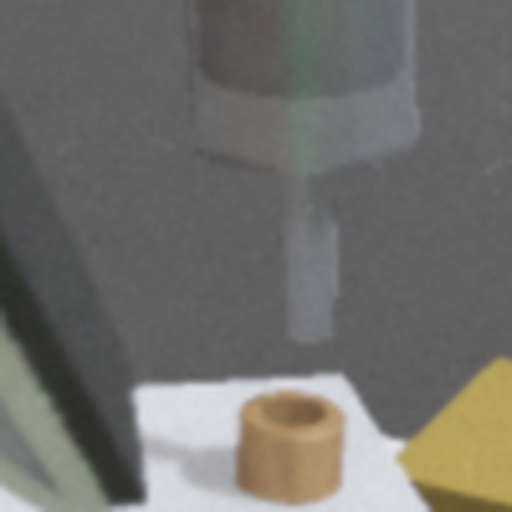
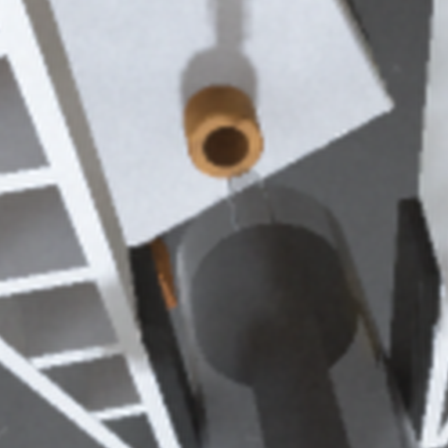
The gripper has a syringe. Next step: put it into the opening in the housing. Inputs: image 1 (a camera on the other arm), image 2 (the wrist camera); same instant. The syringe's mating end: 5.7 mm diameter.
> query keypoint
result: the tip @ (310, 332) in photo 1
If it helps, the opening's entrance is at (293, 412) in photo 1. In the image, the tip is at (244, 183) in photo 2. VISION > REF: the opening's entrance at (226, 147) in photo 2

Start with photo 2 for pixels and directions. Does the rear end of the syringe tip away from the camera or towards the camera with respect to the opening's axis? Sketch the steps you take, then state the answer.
Tip at (244, 183)
50 mm back along its center line: (299, 413)
If it were straight, that would be at (306, 445)
The difference has a component of 31.6 px towards the camera
At about 6.73 px/mm, that's 31.6 / 6.73 = 4.7 mm
Its rear end leans asin(4.7 / 50) = 5° that way, so its tip points away from the camera
=> Towards

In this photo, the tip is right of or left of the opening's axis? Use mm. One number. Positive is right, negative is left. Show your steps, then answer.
Tip at (244, 183), opening at (226, 147)
Gap along the axis ≈ 8.1 mm
Pushed straight in, it lands at (237, 151)
Its miss has a component of 9.8 px right
Scale that way ≈ 7.23 px/mm
Offset = 9.8 / 7.23 = 1.4 mm
=> 1.4

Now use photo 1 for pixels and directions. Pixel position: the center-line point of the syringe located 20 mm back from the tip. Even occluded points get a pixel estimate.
(304, 139)

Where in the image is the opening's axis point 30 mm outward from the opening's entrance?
(313, 124)

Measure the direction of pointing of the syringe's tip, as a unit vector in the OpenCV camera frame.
[-0.03, 0.89, 0.45]

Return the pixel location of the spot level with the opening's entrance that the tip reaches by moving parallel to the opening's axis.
(304, 406)
